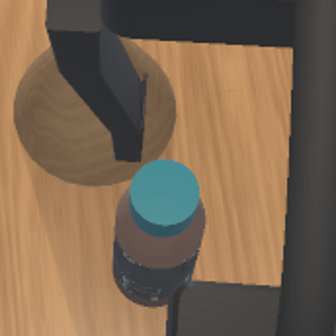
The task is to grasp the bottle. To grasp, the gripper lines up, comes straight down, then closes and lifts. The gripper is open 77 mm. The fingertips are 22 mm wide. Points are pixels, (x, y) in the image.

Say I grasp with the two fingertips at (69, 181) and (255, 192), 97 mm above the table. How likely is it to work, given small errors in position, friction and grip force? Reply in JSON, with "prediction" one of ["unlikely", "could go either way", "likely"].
{"prediction": "likely"}
